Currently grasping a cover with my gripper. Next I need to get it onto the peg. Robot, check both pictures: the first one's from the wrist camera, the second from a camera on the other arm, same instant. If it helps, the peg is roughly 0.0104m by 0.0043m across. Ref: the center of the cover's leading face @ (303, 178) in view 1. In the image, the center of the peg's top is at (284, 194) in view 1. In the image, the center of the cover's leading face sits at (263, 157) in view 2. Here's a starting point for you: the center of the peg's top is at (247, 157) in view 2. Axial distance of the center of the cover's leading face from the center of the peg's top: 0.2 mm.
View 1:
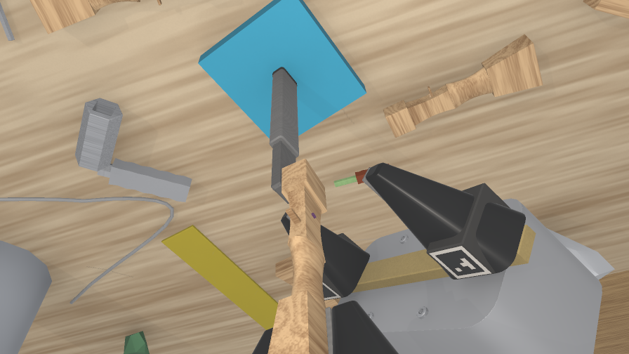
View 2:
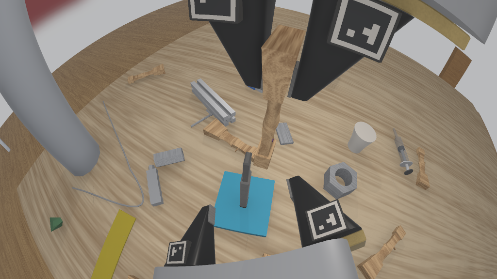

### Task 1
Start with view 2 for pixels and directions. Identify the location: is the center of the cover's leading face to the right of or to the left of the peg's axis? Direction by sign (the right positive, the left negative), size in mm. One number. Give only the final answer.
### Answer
10.5
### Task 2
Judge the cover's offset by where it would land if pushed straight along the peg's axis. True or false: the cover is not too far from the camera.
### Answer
False
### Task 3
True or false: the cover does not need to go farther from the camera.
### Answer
True
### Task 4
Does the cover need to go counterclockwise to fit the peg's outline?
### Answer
Yes
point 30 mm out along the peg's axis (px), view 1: (283, 255)
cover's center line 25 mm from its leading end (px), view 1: (305, 227)
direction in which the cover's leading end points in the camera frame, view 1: [-0.05, -0.62, 0.78]
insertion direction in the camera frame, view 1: [-0.05, -0.62, 0.78]
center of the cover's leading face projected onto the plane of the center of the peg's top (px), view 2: (263, 158)
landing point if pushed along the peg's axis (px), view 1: (303, 178)
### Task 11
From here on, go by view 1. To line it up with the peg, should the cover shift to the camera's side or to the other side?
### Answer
the other side
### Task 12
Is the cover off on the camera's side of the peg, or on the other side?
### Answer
the camera's side
